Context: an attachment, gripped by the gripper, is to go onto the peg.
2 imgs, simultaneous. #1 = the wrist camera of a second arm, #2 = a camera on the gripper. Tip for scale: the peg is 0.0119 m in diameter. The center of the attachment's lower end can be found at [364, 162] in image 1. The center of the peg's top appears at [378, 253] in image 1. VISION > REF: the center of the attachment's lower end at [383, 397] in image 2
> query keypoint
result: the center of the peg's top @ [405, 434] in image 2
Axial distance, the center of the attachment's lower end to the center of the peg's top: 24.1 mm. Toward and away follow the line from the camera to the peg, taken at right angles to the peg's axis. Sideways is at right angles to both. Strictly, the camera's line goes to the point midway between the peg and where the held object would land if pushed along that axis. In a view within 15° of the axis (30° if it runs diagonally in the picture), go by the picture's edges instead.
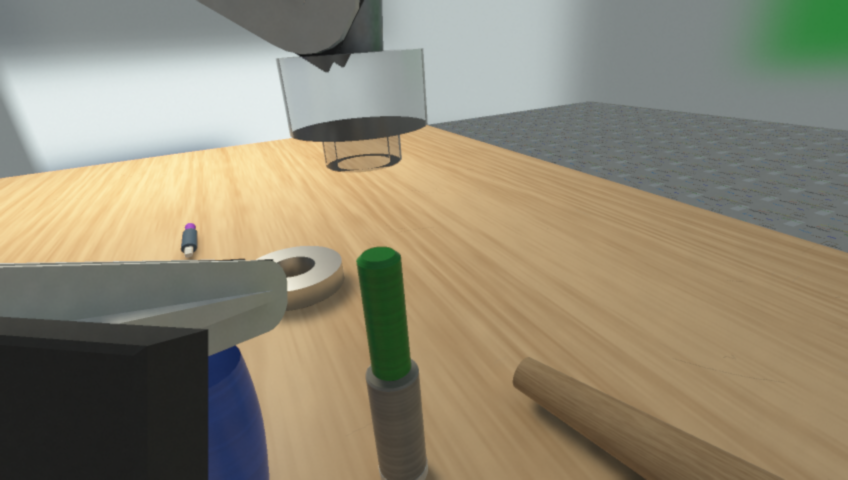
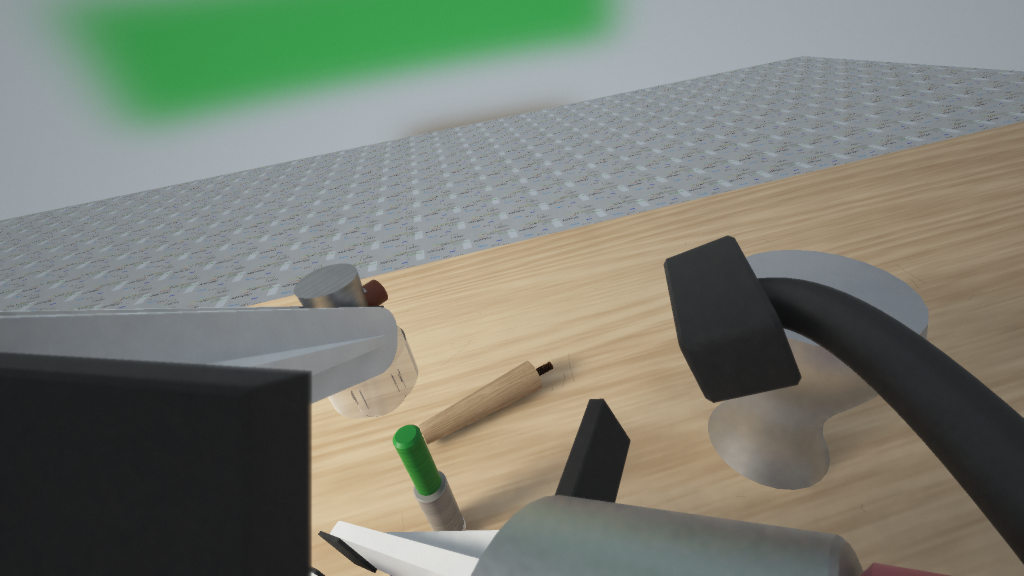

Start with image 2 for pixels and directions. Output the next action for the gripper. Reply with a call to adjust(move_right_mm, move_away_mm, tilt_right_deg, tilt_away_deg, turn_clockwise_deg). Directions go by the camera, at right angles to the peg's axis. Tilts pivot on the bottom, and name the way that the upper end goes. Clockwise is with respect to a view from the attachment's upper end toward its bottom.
adjust(1.6, -0.3, 0, 0, 0)

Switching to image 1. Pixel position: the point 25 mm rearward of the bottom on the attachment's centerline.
[350, 49]

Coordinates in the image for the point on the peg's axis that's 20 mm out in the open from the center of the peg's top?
[369, 179]

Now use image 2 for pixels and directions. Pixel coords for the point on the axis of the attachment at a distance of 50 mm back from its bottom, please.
[331, 291]

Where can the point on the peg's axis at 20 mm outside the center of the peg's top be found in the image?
[390, 402]

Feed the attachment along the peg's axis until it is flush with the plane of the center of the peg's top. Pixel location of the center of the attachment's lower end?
[401, 435]

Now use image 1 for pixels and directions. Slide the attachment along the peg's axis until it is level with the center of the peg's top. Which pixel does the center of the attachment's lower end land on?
[375, 251]
